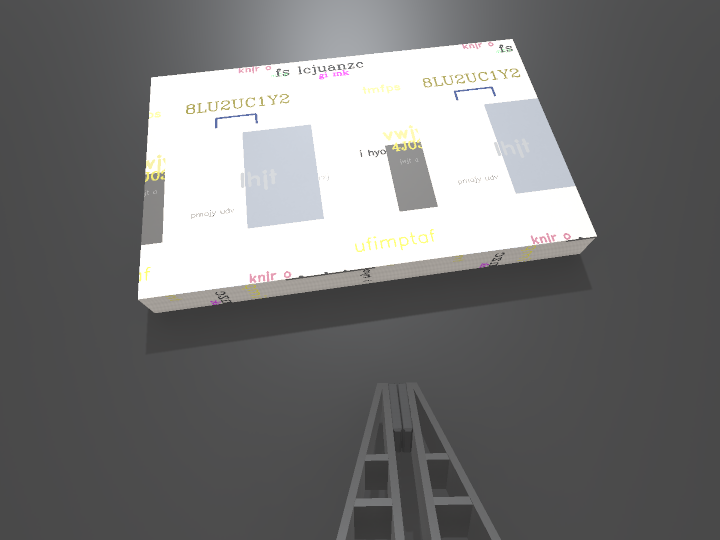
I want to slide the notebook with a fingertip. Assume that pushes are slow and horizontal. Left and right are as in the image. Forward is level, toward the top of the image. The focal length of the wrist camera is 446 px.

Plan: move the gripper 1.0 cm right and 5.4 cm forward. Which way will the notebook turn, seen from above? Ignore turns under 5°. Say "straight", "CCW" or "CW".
CCW

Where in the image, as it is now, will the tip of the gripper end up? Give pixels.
[421, 217]

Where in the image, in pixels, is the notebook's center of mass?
[353, 160]
